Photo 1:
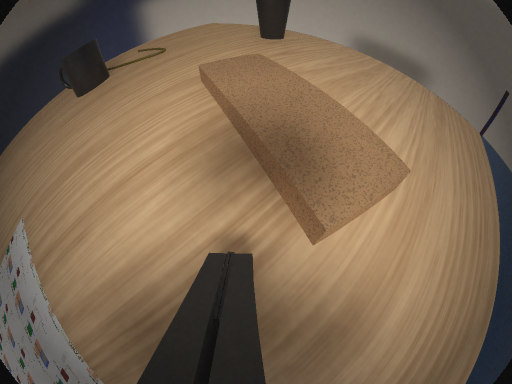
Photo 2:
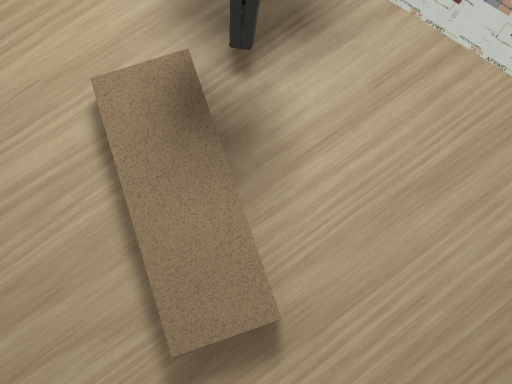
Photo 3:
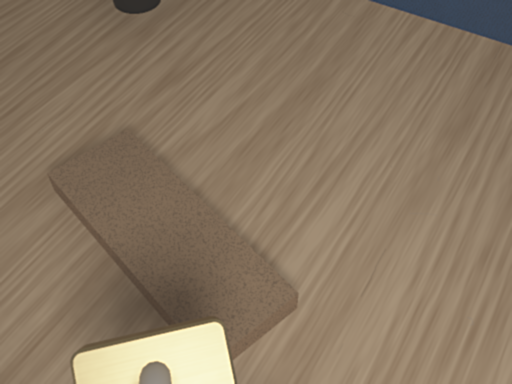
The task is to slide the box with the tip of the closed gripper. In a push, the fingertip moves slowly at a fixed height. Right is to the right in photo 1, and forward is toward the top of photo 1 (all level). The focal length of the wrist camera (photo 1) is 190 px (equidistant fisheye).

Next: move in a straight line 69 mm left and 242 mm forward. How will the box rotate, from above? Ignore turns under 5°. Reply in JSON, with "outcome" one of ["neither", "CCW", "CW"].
{"outcome": "neither"}

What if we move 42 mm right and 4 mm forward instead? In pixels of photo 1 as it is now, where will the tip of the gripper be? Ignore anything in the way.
(330, 256)
